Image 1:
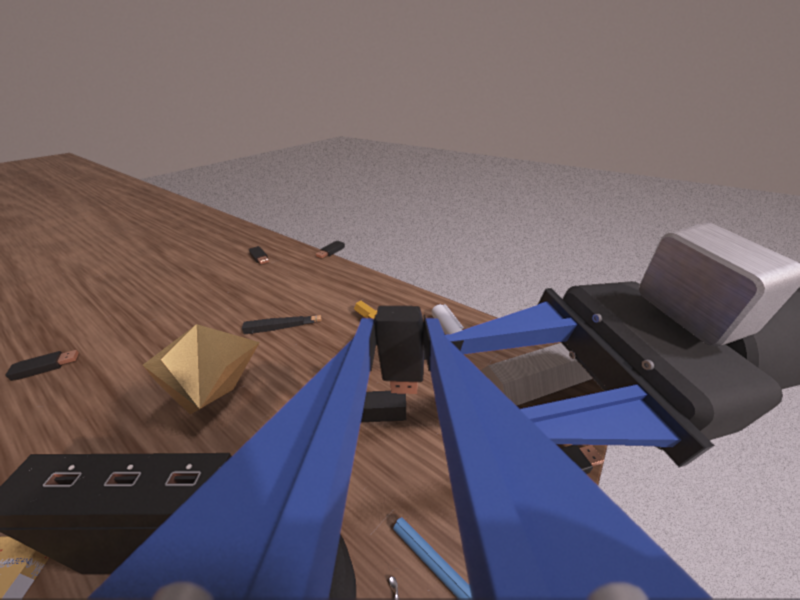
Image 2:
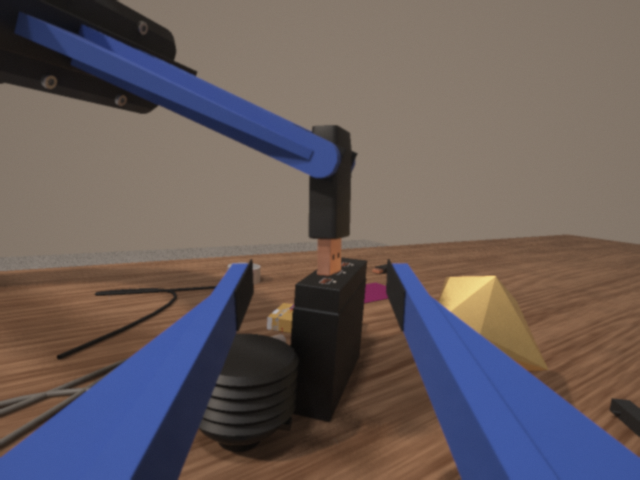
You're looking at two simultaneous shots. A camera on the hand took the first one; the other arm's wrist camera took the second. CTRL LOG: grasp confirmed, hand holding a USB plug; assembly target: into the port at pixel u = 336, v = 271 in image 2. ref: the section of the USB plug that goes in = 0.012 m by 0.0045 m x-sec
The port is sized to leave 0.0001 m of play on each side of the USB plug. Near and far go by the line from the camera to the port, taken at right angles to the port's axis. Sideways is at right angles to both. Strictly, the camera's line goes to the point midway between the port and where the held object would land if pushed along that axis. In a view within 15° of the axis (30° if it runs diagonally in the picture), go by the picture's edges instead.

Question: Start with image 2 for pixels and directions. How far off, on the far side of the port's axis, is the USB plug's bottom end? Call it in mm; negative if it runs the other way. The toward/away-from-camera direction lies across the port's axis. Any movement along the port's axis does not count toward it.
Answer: -130.7
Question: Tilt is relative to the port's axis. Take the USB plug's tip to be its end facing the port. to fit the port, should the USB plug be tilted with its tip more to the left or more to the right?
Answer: left
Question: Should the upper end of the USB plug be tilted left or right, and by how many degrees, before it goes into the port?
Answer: Right, 3 degrees
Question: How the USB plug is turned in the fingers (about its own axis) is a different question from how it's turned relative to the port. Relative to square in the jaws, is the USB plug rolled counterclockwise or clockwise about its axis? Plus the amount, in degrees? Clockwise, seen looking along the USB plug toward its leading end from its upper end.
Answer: 5° clockwise
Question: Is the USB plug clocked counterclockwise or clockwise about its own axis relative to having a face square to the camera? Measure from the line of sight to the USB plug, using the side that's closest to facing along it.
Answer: Clockwise
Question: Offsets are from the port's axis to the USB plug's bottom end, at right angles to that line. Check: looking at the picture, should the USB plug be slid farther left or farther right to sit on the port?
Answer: Farther right
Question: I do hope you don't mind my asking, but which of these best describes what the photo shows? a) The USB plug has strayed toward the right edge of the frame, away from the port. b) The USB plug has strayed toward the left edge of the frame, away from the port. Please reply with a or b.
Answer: b
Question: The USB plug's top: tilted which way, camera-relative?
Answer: Away from the camera.
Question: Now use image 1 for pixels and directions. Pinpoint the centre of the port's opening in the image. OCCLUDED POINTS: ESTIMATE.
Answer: (122, 478)
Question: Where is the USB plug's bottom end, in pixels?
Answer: (404, 389)
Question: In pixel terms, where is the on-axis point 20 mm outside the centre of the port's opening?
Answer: (97, 455)
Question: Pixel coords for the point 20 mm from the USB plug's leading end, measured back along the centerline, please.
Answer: (402, 361)
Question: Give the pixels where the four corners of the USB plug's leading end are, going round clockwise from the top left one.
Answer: (392, 384), (417, 386), (417, 394), (391, 393)
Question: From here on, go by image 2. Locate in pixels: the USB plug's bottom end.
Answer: (329, 272)
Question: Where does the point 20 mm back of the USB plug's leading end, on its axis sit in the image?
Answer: (330, 213)
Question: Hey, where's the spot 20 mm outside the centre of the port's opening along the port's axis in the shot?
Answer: (338, 242)
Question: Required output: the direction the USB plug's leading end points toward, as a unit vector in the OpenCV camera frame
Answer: [-0.02, 1.00, 0.09]
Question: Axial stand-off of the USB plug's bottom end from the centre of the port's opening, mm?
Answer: 29.0 mm
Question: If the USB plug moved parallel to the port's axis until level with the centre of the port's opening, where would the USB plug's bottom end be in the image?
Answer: (323, 353)
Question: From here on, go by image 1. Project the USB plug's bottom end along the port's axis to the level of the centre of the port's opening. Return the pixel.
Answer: (404, 426)
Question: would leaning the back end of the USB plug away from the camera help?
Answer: yes
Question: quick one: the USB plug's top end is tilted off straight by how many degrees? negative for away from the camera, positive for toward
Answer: +2°
